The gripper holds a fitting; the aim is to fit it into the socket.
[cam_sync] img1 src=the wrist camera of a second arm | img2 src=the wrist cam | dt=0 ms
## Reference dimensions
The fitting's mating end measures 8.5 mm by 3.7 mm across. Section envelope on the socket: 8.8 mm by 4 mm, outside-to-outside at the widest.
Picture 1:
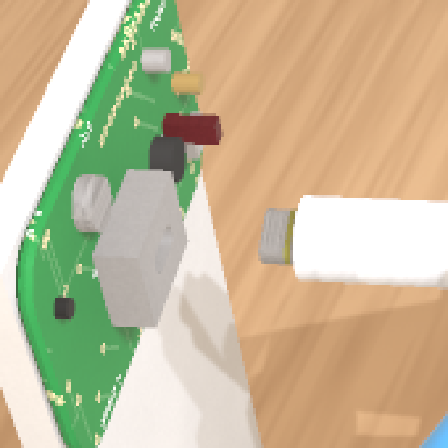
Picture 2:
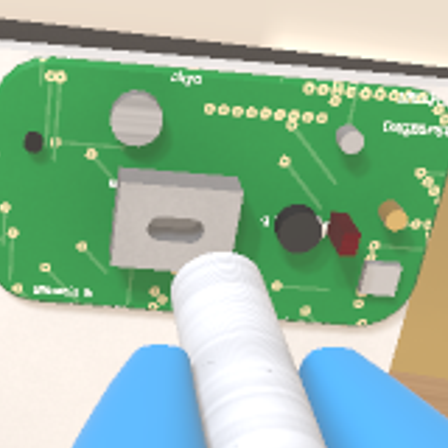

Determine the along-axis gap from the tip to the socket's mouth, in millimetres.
14.4 mm
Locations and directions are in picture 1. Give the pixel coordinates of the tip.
[264, 235]
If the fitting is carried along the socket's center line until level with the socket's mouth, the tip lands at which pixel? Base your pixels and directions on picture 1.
[170, 231]
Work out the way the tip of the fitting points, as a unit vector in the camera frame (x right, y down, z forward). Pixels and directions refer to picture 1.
[-0.98, -0.06, 0.20]
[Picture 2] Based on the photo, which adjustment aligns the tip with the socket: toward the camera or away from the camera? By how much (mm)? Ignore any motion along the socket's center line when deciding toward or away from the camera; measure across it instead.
Toward, 1.2 mm
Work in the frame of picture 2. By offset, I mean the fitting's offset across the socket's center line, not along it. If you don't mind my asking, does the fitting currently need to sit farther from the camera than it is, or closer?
closer
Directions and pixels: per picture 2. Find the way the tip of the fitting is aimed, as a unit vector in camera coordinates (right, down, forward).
[0.01, -0.49, 0.87]
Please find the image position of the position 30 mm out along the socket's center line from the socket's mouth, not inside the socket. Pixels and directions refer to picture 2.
[196, 322]
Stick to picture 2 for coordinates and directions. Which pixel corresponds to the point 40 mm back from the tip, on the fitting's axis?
[256, 434]
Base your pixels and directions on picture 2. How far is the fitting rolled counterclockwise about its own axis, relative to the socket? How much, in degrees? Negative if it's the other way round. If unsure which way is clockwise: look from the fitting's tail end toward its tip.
21.4
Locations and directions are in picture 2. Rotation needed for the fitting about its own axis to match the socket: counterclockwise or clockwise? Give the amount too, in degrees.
Clockwise, 21.4°
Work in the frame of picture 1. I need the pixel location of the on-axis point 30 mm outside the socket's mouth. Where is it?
[363, 259]
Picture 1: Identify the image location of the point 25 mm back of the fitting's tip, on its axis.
[432, 244]
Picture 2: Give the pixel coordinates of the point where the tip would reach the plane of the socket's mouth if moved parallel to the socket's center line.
[200, 231]
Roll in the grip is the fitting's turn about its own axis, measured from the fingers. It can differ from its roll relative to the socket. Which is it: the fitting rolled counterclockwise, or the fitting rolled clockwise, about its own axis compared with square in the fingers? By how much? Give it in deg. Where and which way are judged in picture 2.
Counterclockwise, 17.3°
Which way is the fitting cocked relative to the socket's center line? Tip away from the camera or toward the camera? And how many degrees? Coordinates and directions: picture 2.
0.0°
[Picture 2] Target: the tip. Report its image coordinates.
[211, 271]
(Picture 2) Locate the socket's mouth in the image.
[175, 230]
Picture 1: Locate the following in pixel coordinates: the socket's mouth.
[163, 249]
